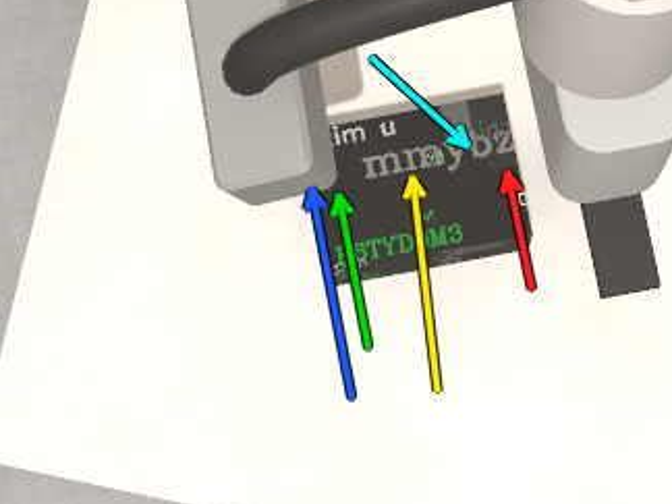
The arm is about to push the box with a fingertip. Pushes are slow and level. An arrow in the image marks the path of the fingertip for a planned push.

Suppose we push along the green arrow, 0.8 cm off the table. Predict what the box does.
It slides, and turns clockwise by about 40° (seen from above).
